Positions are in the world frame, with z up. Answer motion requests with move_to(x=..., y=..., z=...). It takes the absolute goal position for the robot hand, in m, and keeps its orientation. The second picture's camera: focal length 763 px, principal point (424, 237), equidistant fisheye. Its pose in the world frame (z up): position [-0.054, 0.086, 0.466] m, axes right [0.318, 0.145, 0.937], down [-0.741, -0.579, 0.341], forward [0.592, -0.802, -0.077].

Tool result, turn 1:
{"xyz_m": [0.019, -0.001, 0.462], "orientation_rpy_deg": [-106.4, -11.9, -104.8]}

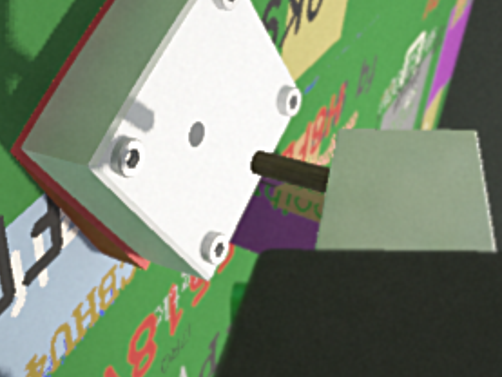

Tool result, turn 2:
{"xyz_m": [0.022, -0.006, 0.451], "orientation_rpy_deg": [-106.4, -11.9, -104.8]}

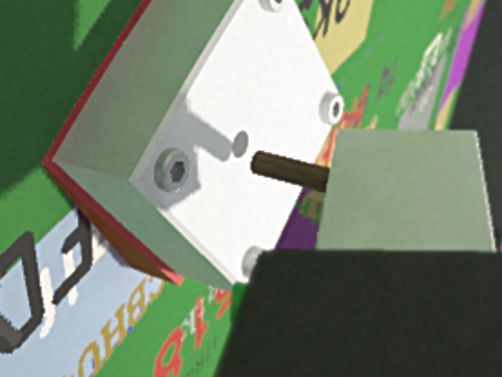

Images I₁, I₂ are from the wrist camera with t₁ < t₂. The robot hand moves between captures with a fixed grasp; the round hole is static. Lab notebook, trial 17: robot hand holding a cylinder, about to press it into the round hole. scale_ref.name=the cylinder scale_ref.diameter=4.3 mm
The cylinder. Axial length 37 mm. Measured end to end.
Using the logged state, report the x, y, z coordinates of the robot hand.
[0.022, -0.006, 0.451]

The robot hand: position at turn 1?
[0.019, -0.001, 0.462]

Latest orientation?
[-106.4, -11.9, -104.8]

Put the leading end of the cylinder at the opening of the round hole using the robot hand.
move_to(x=0.025, y=-0.007, z=0.446)
